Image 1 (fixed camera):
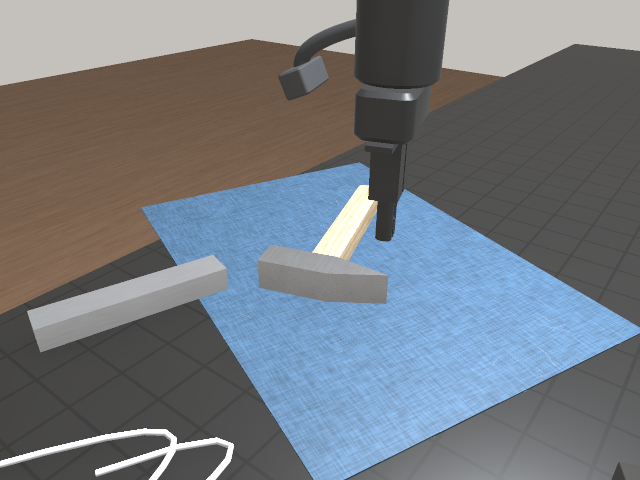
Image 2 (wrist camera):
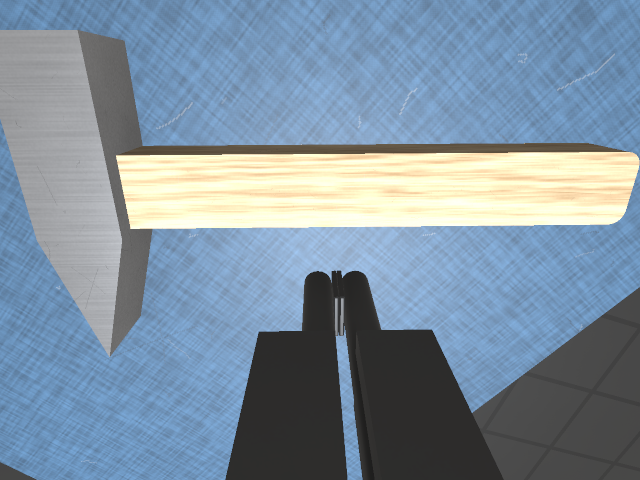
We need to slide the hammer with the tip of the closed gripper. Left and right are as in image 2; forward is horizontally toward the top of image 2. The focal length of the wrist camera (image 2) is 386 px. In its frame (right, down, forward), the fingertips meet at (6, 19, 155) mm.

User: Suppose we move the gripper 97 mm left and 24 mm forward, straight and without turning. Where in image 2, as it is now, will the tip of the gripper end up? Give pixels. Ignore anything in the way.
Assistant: (79, 233)

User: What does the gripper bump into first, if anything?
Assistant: The hammer

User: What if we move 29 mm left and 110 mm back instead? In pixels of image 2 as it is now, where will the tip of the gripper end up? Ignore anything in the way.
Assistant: (276, 479)
